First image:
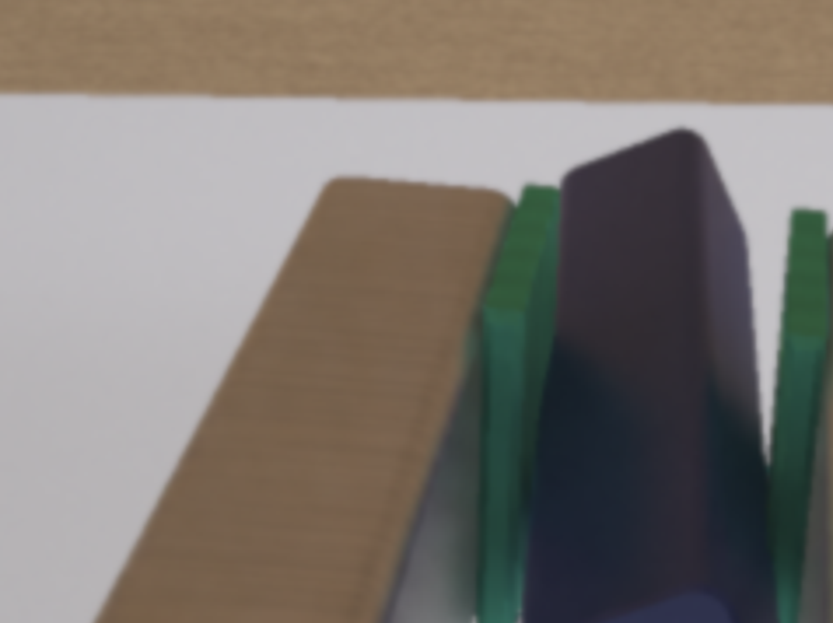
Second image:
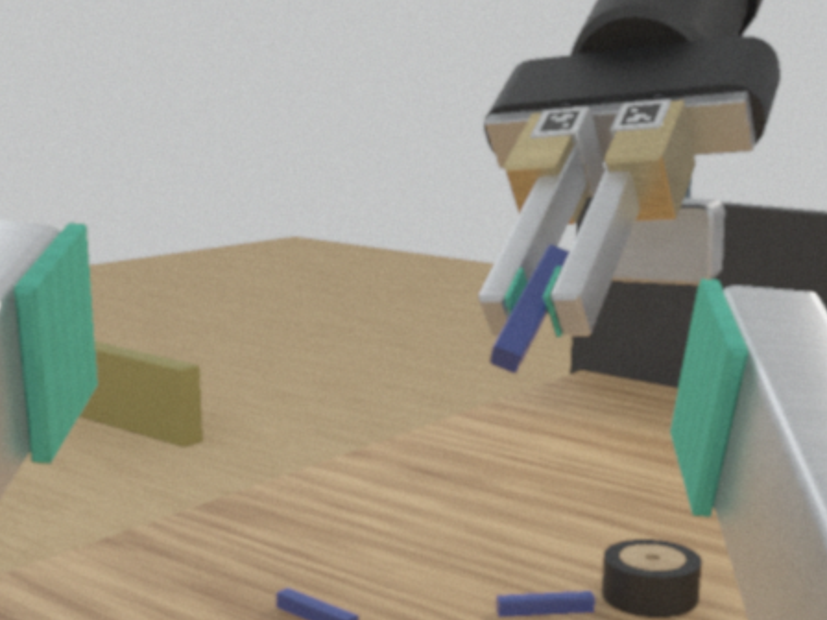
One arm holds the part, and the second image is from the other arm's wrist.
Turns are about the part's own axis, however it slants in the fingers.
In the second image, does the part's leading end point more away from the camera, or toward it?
toward
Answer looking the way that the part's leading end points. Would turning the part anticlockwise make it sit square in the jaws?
no
